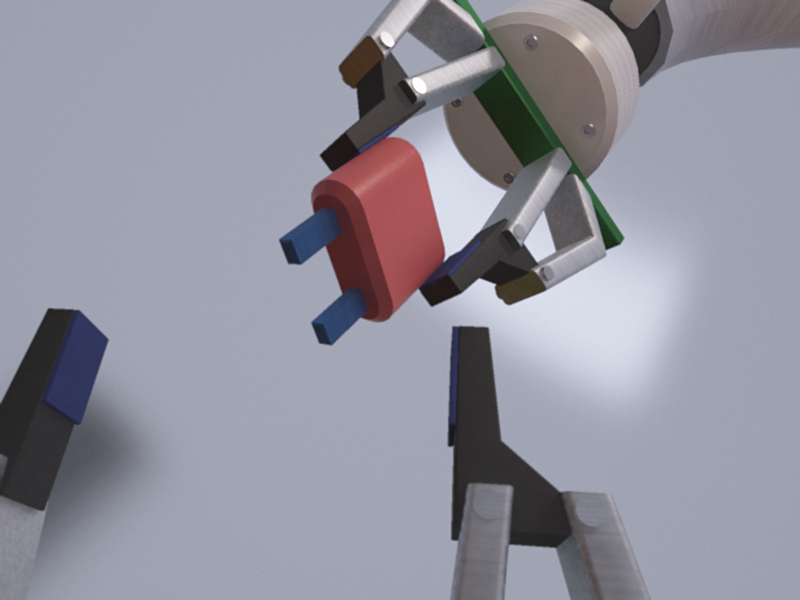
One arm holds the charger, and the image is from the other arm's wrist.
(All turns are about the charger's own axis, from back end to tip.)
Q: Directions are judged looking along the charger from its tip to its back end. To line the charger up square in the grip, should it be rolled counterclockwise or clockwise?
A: counterclockwise
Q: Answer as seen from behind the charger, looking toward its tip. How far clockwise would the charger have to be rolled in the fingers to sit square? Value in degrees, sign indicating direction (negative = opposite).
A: 26
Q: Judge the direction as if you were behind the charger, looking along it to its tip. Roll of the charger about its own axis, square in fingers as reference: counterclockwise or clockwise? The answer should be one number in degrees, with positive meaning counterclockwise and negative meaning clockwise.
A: 26
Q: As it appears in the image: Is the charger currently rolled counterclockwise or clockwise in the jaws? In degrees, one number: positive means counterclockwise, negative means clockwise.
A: -26
